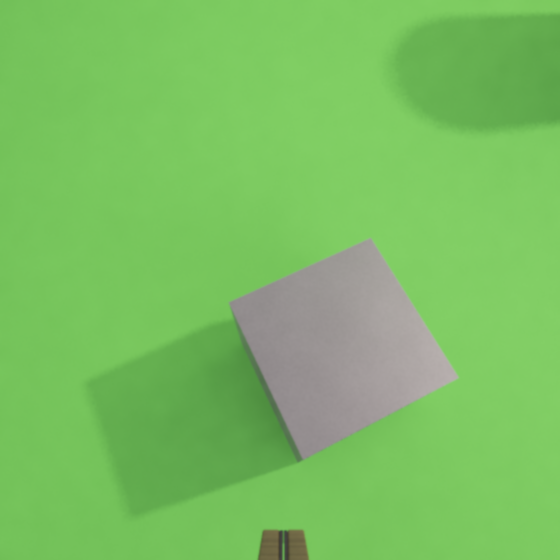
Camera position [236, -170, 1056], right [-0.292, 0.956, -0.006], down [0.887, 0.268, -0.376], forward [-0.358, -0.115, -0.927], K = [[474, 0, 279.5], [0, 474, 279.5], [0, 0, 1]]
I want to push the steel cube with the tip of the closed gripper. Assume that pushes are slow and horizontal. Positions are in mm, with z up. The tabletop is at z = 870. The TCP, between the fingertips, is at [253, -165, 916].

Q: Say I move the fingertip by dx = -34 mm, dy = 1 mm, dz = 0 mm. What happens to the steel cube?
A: It slides along with almost no turn.

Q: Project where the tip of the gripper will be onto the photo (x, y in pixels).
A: [321, 416]

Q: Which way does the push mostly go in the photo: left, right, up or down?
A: up

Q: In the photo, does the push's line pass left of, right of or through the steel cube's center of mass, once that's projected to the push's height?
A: Through it
